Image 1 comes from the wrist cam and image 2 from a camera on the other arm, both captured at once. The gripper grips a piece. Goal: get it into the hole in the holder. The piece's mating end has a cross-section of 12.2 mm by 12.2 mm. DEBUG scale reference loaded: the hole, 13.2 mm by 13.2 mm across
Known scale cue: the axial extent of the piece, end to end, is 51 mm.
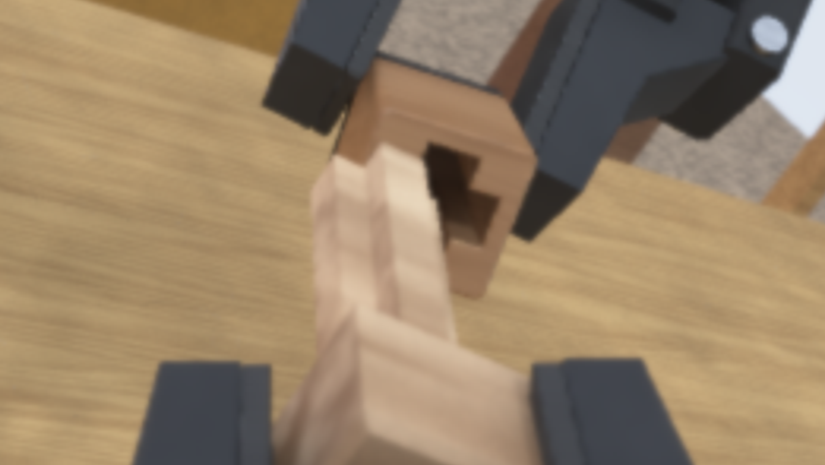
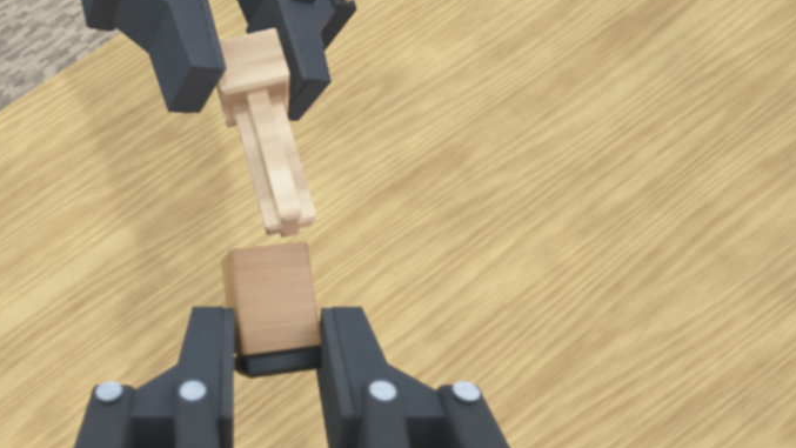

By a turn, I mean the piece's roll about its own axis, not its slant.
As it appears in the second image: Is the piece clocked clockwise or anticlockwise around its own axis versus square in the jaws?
anticlockwise
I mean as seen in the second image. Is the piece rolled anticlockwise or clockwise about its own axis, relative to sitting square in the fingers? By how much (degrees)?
28 deg anticlockwise
